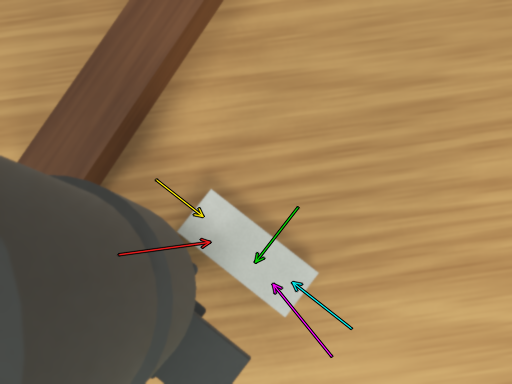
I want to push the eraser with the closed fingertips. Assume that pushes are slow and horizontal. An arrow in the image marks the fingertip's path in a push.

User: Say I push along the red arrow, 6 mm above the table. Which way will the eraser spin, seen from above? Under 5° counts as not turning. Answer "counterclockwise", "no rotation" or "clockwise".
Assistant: clockwise
